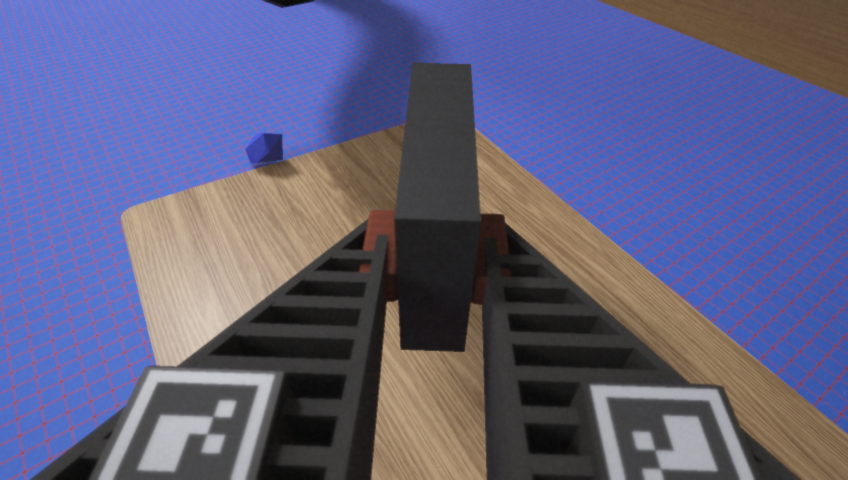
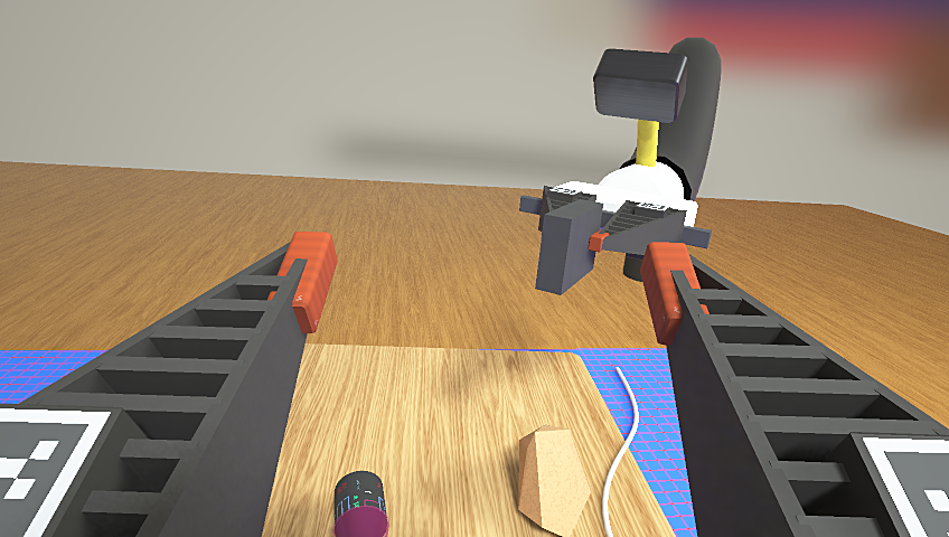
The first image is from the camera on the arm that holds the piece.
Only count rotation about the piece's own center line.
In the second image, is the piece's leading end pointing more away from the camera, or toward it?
toward
